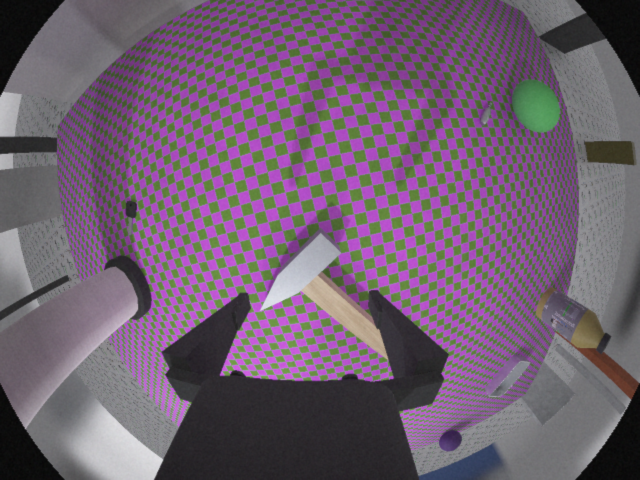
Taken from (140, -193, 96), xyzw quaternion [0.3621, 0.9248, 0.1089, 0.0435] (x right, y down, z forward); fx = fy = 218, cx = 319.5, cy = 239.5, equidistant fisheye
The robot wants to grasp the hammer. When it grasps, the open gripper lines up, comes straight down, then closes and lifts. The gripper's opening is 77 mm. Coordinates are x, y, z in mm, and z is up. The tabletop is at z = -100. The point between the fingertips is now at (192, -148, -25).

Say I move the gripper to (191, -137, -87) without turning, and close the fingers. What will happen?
A finger hits the hammer on the way in.

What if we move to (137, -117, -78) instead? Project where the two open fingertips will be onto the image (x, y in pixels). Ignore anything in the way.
(338, 255) and (422, 251)

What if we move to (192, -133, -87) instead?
(281, 279) and (364, 276)

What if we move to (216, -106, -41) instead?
(277, 341) and (372, 338)

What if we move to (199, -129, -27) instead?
(264, 322) and (375, 320)

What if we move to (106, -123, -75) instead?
(362, 225) and (444, 224)

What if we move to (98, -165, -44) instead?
(338, 179) and (444, 182)

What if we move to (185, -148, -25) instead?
(257, 294) and (377, 290)
